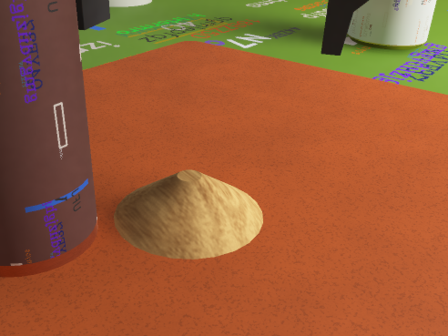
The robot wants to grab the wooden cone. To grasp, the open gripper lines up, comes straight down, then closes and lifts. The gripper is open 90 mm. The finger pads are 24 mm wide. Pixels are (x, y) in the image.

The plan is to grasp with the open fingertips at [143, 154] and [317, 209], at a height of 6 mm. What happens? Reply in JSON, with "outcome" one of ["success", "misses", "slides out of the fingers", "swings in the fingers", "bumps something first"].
{"outcome": "slides out of the fingers"}
